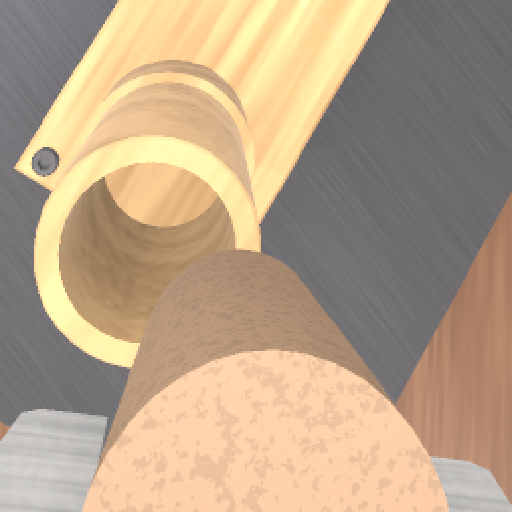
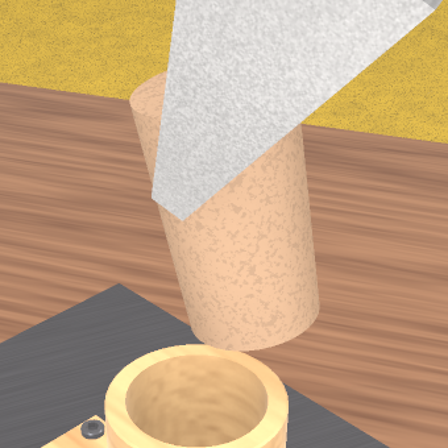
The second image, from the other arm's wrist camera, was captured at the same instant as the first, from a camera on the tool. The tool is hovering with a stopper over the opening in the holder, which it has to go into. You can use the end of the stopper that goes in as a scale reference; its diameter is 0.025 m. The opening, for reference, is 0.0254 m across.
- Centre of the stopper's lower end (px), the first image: (235, 349)
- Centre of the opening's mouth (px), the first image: (148, 252)
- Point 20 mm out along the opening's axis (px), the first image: (133, 325)
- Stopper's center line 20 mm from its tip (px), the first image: (245, 419)
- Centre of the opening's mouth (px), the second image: (196, 398)
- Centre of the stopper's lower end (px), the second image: (254, 313)
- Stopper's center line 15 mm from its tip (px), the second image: (241, 240)
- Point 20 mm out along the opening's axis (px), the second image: (196, 306)
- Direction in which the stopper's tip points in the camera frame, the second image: [0.17, 0.83, 0.53]
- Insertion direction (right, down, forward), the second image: [-0.02, 0.81, 0.58]
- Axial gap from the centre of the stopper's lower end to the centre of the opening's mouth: 12 mm
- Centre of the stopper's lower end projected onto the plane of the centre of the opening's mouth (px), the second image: (252, 364)
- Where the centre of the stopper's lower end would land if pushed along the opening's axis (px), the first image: (232, 303)
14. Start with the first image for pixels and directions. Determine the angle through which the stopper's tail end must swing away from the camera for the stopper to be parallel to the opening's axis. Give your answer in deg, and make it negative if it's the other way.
+11
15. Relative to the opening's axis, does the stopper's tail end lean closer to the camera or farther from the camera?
Closer
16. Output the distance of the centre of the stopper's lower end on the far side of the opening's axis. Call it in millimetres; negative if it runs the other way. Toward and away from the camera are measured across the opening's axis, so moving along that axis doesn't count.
+7
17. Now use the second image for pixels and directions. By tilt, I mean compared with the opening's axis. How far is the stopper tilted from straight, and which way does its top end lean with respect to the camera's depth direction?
3 degrees, top end away from the camera
